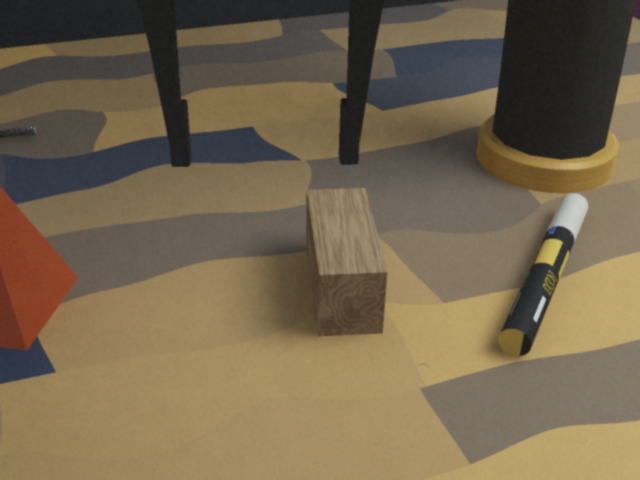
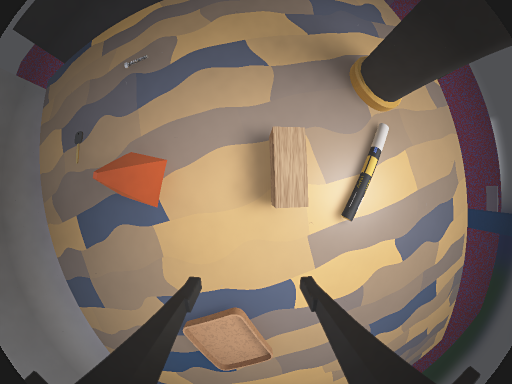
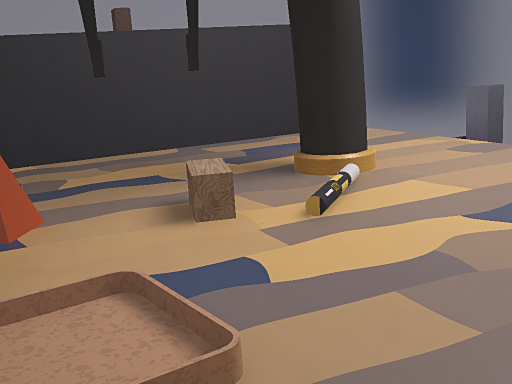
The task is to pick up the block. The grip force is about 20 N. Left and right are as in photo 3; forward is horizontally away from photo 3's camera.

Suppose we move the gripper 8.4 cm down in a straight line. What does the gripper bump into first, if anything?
Nothing
